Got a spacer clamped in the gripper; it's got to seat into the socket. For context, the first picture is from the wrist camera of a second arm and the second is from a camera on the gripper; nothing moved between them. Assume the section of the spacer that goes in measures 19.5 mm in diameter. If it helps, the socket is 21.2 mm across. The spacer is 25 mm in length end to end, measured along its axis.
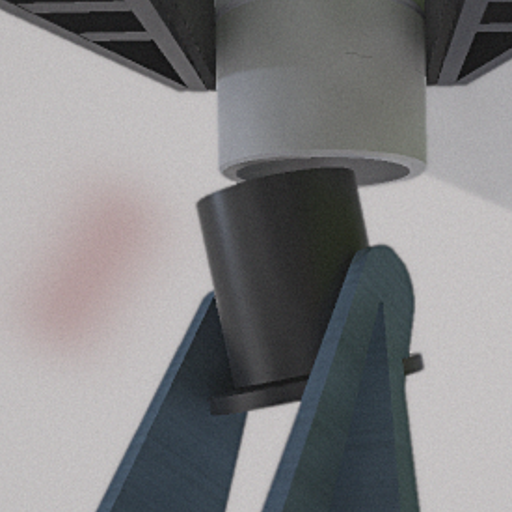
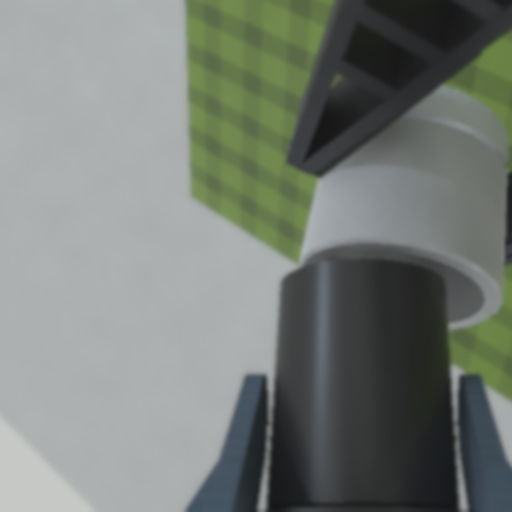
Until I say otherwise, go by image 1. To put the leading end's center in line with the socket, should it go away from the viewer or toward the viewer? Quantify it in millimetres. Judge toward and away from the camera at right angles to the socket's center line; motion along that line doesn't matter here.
away, 1.0 mm
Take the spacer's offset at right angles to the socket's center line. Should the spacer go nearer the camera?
No
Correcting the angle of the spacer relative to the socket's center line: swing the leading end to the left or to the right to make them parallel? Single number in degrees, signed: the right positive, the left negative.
11
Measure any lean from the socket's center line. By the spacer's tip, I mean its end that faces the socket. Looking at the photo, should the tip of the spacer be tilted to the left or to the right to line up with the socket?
To the right.
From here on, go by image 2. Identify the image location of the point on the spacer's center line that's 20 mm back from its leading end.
(362, 483)
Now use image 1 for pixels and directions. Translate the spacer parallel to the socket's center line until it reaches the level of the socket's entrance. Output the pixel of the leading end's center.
(275, 173)
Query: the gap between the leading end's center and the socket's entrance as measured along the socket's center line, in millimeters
2.0 mm
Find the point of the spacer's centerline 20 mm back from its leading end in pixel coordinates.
(310, 352)
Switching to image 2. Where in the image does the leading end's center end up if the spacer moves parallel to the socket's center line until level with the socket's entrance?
(365, 270)
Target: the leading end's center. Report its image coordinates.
(362, 286)
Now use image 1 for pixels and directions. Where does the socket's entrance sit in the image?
(323, 174)
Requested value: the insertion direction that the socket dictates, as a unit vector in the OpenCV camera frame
[-0.02, -1.00, -0.03]
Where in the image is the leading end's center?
(275, 189)
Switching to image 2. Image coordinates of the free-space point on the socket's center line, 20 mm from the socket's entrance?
(373, 471)
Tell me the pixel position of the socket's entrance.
(397, 290)
